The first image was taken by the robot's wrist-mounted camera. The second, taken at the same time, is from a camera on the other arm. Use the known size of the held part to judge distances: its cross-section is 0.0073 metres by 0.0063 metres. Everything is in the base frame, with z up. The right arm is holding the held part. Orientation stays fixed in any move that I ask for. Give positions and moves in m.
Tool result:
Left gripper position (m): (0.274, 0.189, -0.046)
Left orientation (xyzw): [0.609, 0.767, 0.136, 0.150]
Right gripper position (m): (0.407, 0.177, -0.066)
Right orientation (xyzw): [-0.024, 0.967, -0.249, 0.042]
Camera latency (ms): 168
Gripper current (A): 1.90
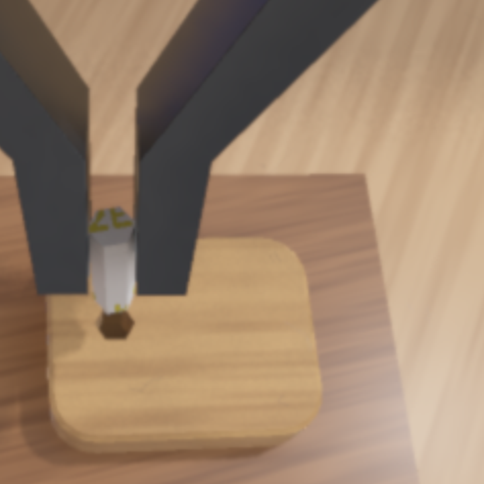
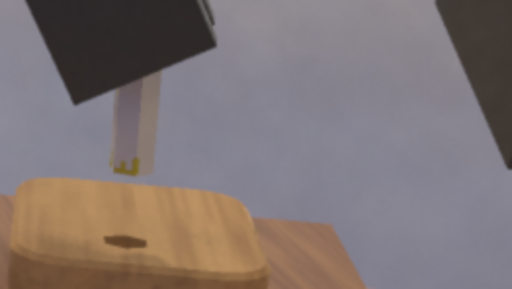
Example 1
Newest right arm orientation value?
[-0.024, 0.967, -0.249, 0.042]
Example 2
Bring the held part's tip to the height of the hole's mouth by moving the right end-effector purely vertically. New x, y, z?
(0.407, 0.177, -0.078)
